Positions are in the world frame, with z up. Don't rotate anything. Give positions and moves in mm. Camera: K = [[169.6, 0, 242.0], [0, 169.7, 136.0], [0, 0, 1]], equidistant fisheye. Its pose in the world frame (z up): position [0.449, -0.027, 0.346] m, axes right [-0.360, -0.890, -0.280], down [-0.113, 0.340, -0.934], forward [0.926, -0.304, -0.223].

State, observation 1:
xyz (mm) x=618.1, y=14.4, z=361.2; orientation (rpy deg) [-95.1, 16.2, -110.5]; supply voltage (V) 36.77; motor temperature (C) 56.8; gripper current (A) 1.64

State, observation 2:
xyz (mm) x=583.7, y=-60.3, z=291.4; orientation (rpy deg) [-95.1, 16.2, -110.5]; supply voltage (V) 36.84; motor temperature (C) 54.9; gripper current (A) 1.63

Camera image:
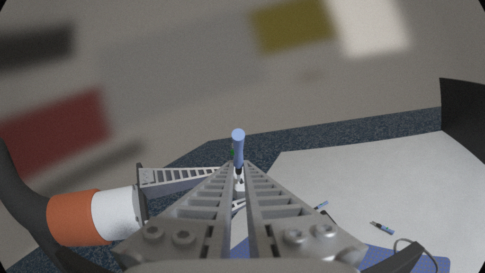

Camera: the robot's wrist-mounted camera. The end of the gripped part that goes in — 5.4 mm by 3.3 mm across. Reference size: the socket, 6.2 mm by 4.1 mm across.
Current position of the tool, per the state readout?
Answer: x=583.7, y=-60.3, z=291.4

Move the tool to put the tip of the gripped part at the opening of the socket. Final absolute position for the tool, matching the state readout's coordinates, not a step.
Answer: x=587.9, y=-62.9, z=286.1

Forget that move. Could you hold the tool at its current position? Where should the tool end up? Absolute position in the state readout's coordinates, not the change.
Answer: x=583.7, y=-60.3, z=291.4
